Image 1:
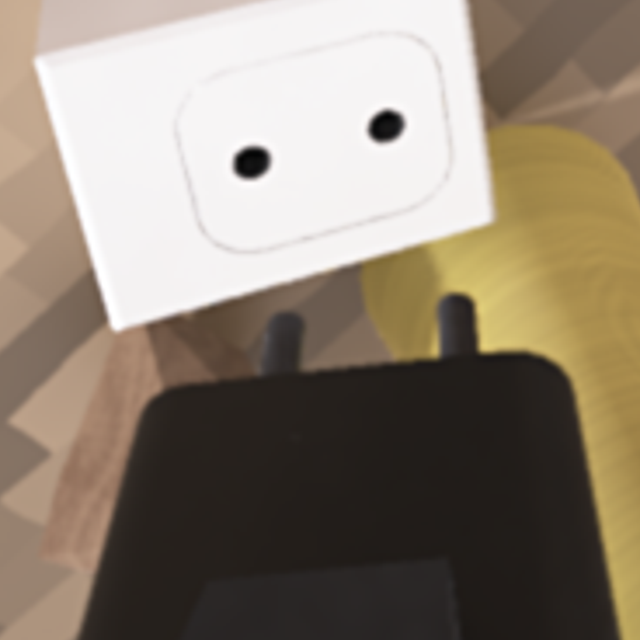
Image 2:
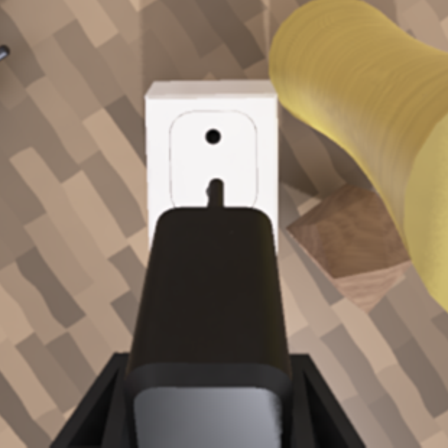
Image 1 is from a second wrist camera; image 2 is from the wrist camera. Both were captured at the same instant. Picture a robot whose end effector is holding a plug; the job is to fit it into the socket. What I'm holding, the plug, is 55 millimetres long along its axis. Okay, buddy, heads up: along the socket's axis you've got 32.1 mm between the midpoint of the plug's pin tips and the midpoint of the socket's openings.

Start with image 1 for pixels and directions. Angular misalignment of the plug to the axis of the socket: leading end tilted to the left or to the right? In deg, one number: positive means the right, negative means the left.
14.1
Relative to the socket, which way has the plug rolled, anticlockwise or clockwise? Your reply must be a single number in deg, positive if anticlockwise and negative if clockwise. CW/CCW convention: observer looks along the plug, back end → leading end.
0.0
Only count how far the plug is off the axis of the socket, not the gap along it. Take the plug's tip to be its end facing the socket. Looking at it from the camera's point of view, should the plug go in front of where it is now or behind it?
front
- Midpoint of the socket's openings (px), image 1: (319, 144)
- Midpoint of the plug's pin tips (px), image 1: (371, 314)
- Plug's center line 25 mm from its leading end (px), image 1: (364, 515)
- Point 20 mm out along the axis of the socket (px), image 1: (349, 235)
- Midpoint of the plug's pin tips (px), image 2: (217, 212)
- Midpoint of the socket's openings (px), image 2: (213, 164)
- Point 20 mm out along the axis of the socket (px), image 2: (213, 191)
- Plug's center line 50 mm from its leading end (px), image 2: (210, 433)
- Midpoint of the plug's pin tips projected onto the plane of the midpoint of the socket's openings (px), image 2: (217, 165)
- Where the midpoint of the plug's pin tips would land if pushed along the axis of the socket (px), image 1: (319, 152)
